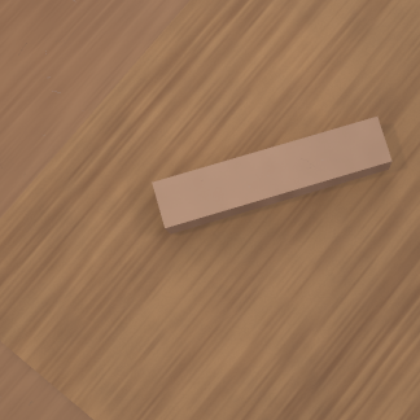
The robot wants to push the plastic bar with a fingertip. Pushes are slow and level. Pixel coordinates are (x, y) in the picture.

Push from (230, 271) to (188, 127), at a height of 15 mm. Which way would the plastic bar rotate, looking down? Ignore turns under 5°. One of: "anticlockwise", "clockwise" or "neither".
clockwise
